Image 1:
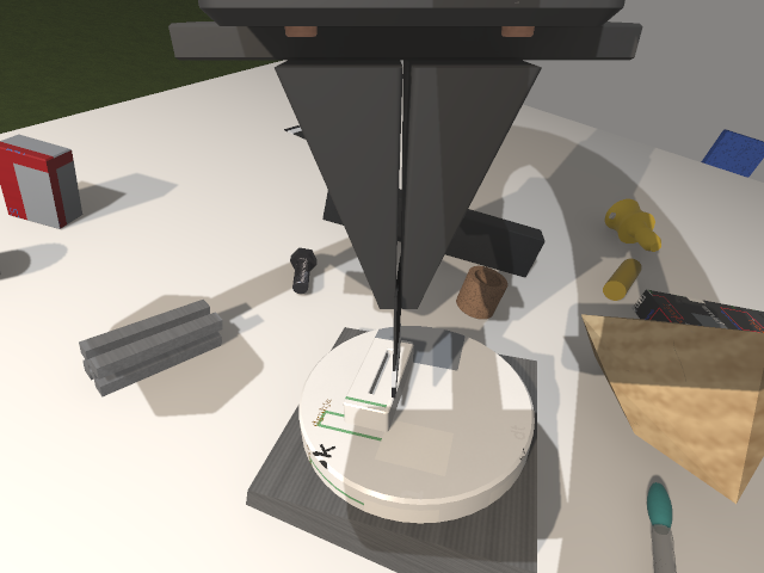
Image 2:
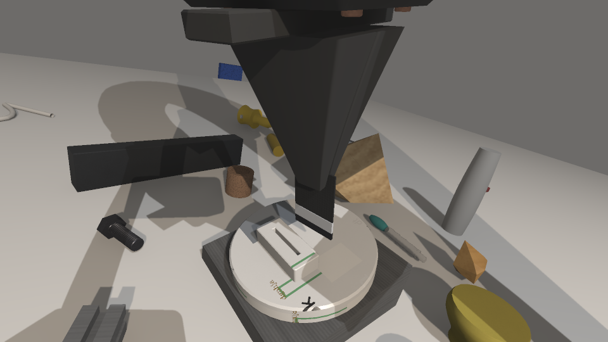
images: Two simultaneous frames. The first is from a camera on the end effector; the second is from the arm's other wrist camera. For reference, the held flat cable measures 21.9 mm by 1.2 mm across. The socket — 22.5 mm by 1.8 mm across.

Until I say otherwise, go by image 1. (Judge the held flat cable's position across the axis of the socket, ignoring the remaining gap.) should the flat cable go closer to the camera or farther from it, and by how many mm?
farther from the camera, 13.3 mm
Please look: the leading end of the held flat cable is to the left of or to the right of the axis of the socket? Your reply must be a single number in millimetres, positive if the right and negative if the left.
+4.9
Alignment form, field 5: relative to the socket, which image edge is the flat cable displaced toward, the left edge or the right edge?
Right edge
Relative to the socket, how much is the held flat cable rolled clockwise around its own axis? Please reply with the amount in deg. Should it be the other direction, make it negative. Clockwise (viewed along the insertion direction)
-11
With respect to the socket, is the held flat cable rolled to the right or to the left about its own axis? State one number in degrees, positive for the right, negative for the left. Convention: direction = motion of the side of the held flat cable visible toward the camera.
+11
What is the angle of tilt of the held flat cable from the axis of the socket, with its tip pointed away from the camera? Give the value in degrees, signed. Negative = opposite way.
0
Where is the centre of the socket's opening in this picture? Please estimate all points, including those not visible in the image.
(381, 369)
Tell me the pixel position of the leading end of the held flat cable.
(396, 371)
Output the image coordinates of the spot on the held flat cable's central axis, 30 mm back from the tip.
(398, 287)
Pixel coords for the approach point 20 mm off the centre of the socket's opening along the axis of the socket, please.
(380, 323)
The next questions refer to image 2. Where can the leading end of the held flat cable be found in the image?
(313, 228)
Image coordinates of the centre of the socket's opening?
(285, 240)
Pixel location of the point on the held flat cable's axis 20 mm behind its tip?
(313, 194)
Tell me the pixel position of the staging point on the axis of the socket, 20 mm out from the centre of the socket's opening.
(284, 210)
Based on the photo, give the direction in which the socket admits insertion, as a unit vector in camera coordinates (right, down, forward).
[0.00, 0.84, 0.54]
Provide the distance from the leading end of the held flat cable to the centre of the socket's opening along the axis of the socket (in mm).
11.7 mm
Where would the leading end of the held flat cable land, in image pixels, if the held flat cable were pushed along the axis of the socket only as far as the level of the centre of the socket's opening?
(312, 246)
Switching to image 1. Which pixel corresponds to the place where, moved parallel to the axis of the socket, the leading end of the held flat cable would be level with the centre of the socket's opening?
(396, 398)
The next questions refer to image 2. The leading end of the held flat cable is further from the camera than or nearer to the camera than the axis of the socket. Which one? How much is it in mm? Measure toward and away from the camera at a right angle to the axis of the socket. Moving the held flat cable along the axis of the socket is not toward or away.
Nearer, 4.3 mm
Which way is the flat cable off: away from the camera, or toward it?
toward
